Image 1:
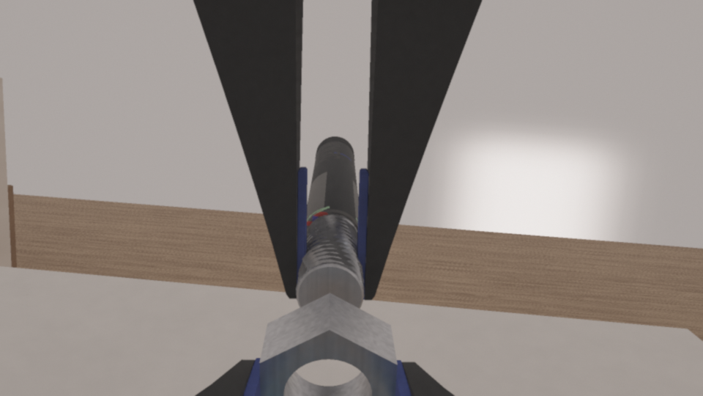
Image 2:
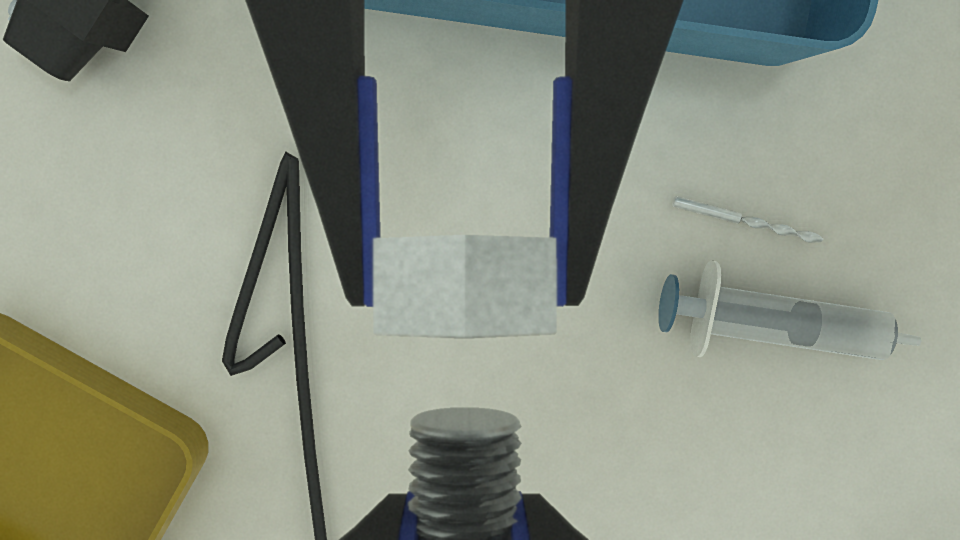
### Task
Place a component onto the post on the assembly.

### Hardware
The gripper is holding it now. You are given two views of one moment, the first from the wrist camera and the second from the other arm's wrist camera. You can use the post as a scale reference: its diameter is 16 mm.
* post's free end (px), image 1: (330, 296)
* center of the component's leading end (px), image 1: (328, 353)
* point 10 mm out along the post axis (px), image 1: (329, 318)
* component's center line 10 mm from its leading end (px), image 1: (328, 384)
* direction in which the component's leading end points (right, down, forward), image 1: [-0.02, -0.35, 0.94]
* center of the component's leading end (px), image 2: (465, 331)
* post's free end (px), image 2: (465, 418)
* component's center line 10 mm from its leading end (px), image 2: (465, 265)
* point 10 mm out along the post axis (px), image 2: (465, 347)
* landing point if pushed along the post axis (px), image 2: (464, 406)
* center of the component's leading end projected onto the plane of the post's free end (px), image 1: (329, 326)
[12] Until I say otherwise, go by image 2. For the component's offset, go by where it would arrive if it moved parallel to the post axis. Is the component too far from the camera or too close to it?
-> Too far from the camera, by 8 mm.
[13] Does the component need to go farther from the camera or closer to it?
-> Closer to the camera, by 8 mm.
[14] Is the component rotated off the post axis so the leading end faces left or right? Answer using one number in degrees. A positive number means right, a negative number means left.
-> 0
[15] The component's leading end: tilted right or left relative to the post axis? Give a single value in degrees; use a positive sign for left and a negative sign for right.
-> 0
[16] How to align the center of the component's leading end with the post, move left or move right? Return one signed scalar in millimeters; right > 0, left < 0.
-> 0
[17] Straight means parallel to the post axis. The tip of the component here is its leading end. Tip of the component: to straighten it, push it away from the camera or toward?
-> Away
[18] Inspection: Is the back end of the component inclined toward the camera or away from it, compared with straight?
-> The back end is inclined 3° away from the camera.
